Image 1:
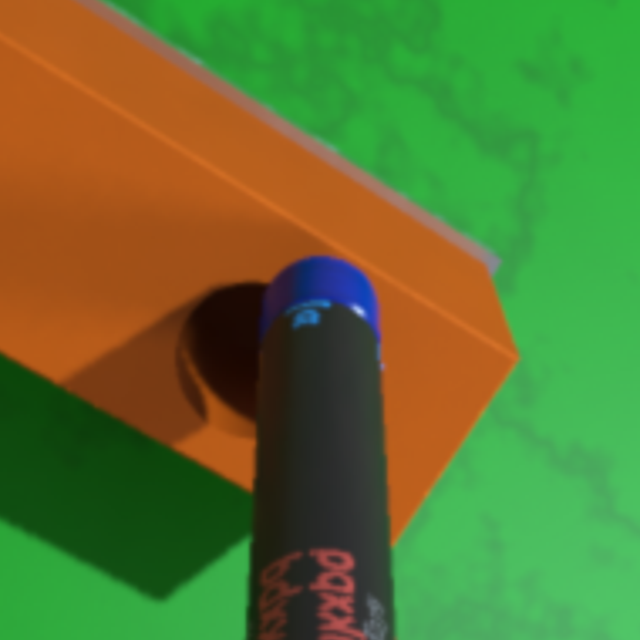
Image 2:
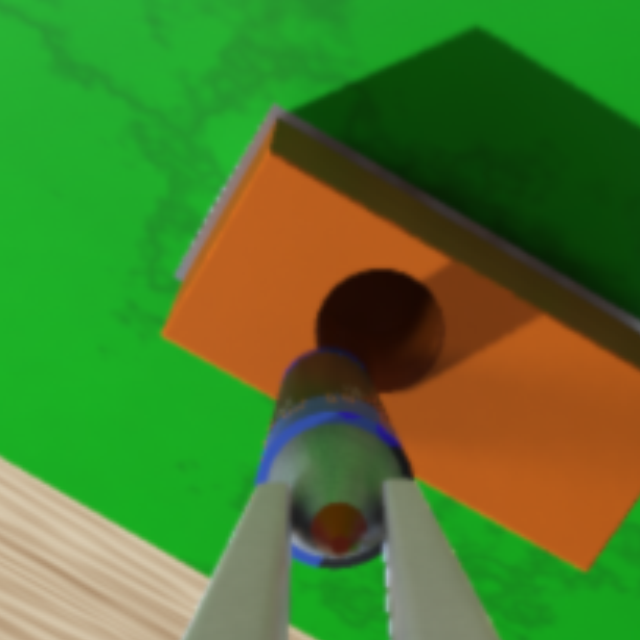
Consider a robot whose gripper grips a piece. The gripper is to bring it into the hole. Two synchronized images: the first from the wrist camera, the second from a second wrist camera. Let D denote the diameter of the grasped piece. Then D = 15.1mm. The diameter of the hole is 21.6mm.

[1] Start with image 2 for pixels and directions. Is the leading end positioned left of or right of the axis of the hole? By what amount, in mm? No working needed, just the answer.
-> Left, 9.6 mm

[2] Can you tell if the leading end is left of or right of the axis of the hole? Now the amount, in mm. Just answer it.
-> Left, 9.6 mm

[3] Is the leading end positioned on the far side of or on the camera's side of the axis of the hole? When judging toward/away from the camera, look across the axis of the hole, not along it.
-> Far side

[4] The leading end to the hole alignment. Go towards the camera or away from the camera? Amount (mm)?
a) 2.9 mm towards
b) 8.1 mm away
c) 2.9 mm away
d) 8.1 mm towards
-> d

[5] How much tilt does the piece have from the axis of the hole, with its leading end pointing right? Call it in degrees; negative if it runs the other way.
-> -1

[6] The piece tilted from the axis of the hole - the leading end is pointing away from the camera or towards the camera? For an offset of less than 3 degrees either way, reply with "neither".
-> Away
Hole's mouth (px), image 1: [254, 362]
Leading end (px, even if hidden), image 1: [320, 308]
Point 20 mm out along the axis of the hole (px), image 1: [249, 413]
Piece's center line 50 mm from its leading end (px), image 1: [320, 534]
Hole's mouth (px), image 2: [379, 331]
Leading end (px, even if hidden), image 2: [326, 392]
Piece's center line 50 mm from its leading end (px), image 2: [329, 429]
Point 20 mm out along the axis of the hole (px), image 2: [385, 365]
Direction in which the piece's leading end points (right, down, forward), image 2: [-0.02, -0.08, 1.00]
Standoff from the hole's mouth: 5.3 mm
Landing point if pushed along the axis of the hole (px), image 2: [326, 383]
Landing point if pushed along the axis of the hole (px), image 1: [320, 296]

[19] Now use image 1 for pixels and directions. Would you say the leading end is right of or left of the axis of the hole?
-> Right

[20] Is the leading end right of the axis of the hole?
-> Yes
